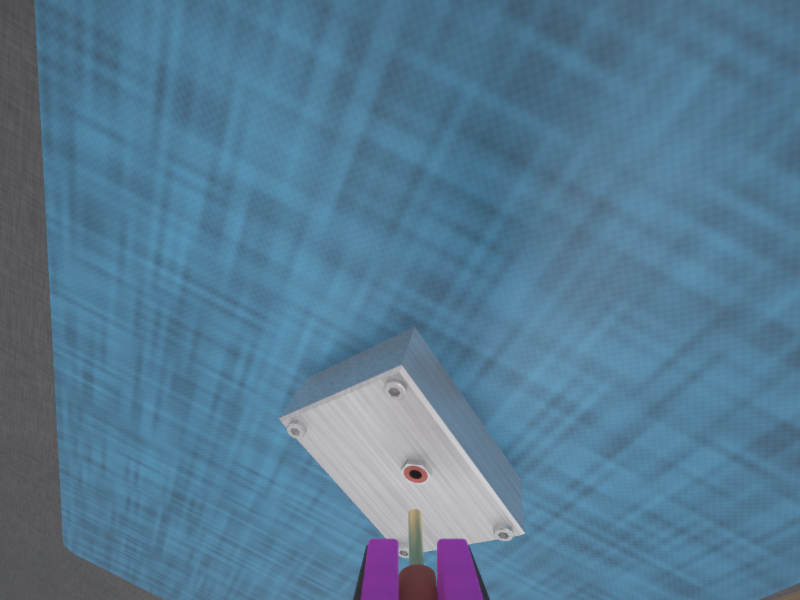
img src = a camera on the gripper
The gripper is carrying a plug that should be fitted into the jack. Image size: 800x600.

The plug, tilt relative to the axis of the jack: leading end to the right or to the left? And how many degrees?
12° left

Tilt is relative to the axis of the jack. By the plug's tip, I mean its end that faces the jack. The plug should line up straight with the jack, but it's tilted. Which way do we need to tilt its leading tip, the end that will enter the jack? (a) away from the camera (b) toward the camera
b

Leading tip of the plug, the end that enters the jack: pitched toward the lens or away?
Away

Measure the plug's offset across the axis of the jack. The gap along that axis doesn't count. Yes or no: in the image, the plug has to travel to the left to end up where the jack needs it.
Yes

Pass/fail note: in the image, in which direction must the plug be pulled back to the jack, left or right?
Left
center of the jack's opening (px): [415, 474]
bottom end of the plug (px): [414, 511]
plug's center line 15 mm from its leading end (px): [416, 564]
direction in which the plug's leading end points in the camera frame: [0.00, -0.38, 0.93]
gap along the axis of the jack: 13 mm
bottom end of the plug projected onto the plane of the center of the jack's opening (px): [421, 474]
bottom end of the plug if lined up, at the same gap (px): [408, 511]
